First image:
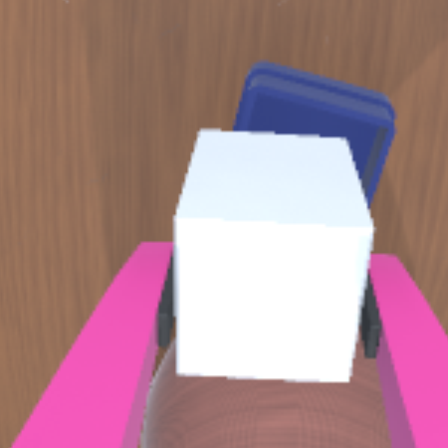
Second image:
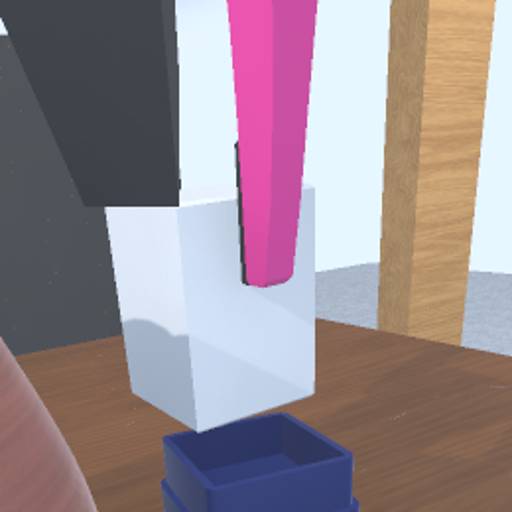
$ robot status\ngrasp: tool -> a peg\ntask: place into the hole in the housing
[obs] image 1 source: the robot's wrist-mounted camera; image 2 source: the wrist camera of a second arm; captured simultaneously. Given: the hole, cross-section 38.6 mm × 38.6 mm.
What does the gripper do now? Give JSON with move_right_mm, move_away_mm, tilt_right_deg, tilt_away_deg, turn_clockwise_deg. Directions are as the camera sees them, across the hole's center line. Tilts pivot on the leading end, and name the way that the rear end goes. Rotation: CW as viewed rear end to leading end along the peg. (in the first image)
{"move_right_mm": 9.9, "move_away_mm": -3.3, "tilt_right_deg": -2, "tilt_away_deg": -2, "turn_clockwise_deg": 11}
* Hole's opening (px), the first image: (305, 171)
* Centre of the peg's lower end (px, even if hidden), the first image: (268, 198)
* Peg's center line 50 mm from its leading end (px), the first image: (268, 298)
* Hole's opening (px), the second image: (251, 445)
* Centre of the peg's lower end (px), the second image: (220, 395)
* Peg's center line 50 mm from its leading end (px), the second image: (206, 209)
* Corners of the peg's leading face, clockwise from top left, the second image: (135, 394), (236, 366), (310, 396), (199, 433)
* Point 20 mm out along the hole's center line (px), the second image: (248, 379)
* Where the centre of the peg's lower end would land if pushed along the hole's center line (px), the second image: (223, 439)
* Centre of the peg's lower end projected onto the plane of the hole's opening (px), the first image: (270, 180)
